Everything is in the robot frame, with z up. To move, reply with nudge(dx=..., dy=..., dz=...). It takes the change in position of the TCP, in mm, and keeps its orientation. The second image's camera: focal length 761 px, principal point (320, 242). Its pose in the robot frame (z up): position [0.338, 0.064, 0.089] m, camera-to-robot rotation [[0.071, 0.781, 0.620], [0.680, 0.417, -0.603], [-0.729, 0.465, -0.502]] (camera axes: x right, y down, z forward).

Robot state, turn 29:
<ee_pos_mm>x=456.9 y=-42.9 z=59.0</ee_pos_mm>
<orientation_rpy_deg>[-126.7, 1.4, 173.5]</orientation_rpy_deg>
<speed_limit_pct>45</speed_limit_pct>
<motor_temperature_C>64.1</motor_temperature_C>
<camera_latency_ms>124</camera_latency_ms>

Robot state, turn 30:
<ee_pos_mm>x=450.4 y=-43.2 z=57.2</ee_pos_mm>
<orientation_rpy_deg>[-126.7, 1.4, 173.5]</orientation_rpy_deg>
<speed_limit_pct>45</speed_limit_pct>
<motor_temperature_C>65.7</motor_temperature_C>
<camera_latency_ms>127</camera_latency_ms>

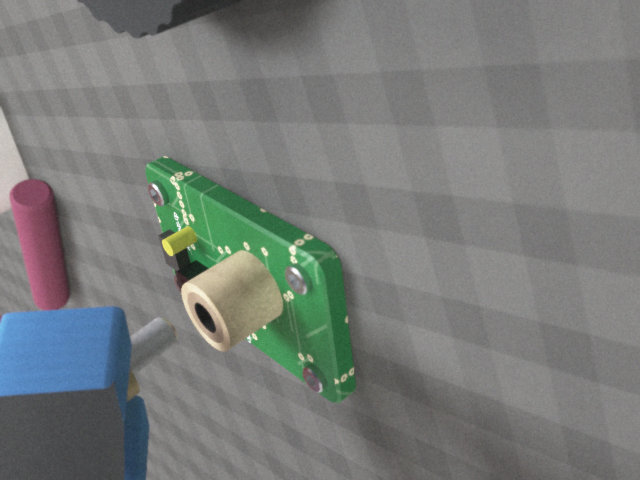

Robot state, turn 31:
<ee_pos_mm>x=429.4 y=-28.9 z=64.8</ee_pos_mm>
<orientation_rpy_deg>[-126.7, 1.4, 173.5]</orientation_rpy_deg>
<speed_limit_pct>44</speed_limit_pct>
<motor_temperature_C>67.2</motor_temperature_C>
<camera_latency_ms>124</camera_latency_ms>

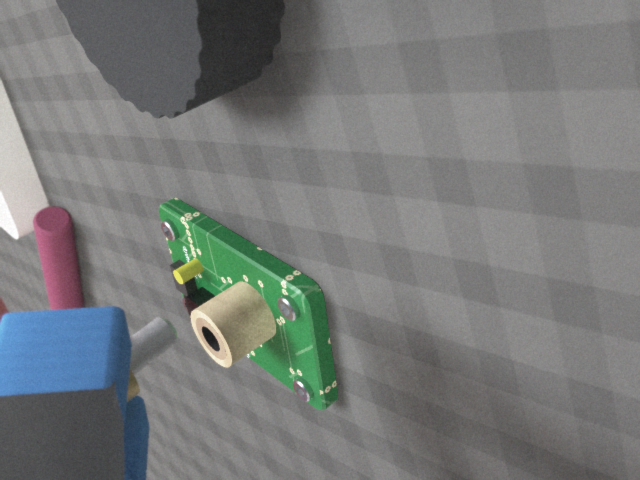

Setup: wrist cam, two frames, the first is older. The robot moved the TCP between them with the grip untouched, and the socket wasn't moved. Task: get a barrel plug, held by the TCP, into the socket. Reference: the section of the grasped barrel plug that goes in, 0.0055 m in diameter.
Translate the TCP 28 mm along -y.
nudge(dx=0.0, dy=-28.0, dz=0.0)
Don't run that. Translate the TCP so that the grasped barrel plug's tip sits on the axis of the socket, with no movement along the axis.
nudge(dx=22.3, dy=-13.0, dz=0.0)
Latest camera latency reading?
124 ms
